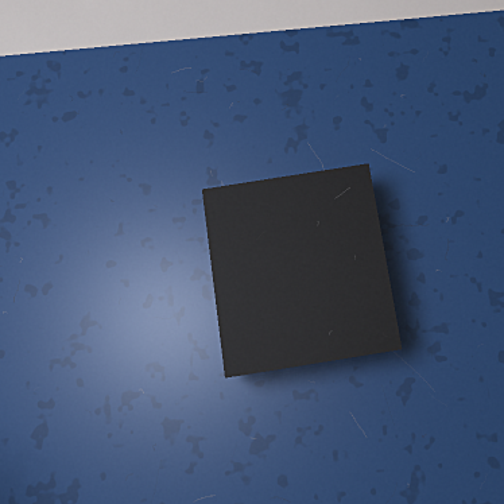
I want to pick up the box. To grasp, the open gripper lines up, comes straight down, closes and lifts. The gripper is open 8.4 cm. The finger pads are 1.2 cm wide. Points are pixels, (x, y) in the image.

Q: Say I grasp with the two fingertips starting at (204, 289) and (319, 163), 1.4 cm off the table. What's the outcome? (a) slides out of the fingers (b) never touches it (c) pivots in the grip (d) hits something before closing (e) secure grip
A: a
